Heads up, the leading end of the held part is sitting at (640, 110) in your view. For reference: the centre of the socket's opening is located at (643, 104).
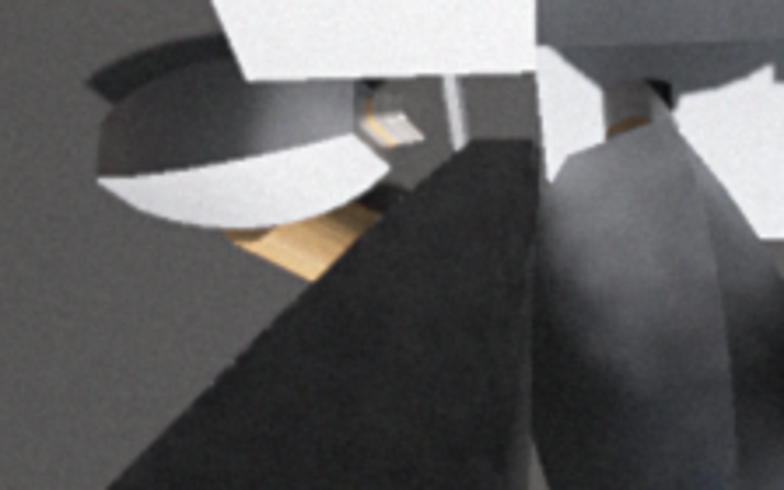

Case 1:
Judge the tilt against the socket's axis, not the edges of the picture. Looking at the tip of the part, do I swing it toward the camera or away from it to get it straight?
Toward

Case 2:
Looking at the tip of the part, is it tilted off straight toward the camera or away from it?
Away

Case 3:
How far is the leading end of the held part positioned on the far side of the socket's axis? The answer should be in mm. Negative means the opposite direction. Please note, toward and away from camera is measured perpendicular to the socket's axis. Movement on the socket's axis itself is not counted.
-0.9

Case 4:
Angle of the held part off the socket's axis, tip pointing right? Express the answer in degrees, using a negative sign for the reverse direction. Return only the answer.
-4

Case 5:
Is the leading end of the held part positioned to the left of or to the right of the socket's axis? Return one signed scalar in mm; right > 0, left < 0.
-0.3

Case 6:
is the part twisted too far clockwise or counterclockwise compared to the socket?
counterclockwise

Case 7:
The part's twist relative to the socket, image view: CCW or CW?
CCW

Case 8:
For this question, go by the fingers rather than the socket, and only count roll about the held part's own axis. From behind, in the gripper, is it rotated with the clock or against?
against

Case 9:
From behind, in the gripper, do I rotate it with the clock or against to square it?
with

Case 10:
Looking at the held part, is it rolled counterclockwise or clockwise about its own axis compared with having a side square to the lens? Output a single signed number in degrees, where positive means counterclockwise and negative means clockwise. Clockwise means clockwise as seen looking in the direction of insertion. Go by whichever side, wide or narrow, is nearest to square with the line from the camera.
+21

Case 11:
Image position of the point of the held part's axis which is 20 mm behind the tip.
(667, 306)

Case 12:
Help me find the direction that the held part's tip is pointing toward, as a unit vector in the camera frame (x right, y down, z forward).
[-0.09, -0.83, 0.55]

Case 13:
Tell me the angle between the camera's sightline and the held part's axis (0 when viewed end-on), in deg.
53

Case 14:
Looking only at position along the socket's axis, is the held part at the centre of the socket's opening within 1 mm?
Yes

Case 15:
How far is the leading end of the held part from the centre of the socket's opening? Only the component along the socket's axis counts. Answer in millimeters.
1.0 mm

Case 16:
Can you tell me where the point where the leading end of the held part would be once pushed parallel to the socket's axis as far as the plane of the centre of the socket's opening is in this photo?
(639, 100)
